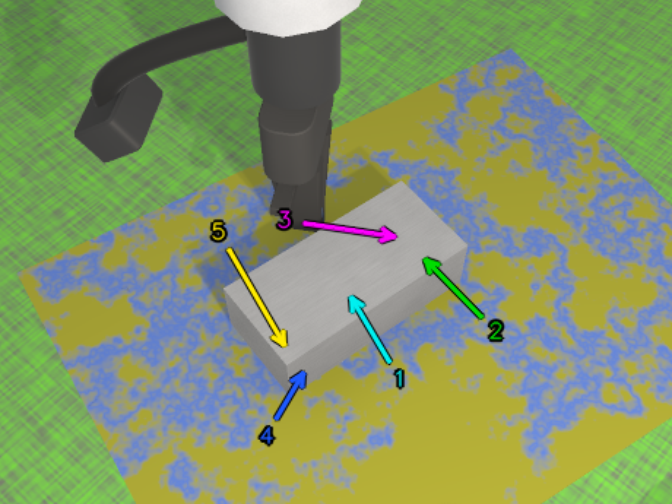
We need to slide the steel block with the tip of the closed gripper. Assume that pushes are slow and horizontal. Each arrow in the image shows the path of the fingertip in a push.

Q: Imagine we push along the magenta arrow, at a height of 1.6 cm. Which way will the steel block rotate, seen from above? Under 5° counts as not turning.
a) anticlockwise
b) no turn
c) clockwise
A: c
